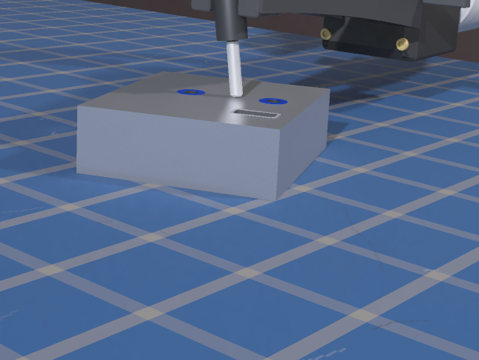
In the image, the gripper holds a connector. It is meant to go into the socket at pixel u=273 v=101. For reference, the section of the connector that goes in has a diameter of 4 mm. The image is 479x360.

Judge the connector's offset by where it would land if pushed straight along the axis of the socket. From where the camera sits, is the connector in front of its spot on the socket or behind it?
behind
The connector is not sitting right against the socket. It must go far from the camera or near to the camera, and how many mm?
Near to the camera, by 3.0 mm.
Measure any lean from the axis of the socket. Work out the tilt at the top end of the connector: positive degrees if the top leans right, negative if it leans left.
-7.3°
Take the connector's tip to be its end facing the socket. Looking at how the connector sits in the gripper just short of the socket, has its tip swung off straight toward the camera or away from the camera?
Its tip has swung 4.7° toward the camera.
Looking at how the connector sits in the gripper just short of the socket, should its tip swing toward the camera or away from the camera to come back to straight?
Its tip should swing 4.7° away from the camera.
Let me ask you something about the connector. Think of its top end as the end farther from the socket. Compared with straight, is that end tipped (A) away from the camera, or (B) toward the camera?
A
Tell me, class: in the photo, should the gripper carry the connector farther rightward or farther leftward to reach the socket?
It should carry it farther rightward.
